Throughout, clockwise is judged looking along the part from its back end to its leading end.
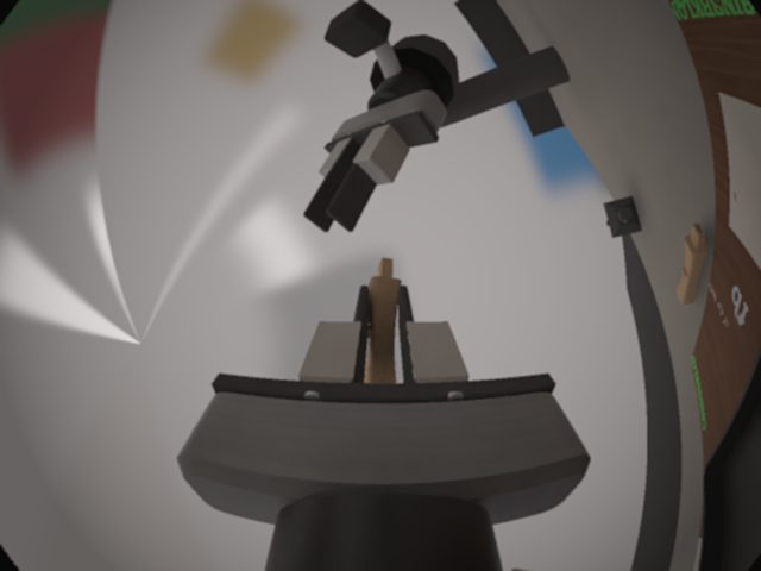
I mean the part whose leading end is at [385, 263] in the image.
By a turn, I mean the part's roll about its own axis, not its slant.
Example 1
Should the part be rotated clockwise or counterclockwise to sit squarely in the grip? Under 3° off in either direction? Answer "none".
counterclockwise
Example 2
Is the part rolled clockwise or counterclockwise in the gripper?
clockwise
